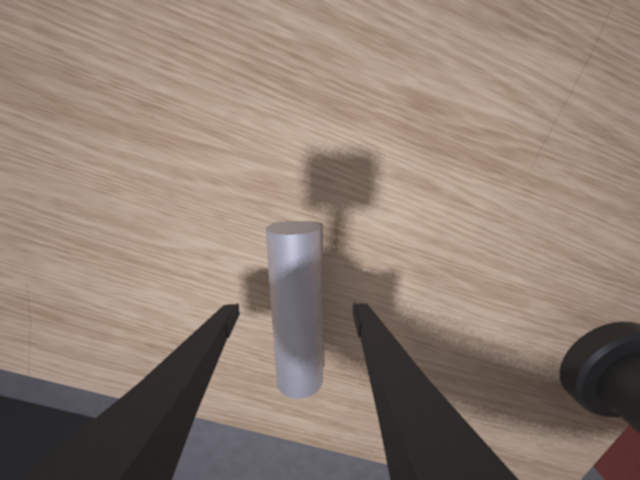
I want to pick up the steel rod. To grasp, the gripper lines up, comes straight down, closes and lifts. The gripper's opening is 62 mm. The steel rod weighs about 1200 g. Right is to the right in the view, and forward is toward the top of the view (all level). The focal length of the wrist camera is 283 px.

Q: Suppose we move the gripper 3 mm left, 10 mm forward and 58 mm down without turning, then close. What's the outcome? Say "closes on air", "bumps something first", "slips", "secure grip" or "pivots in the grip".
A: pivots in the grip

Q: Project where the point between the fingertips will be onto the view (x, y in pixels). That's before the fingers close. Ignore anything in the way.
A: (296, 255)

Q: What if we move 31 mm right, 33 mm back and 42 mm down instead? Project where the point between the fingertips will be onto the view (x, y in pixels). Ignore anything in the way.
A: (343, 317)

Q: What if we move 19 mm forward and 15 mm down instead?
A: (297, 265)

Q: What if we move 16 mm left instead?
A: (266, 308)

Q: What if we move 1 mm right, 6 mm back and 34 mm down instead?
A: (300, 289)
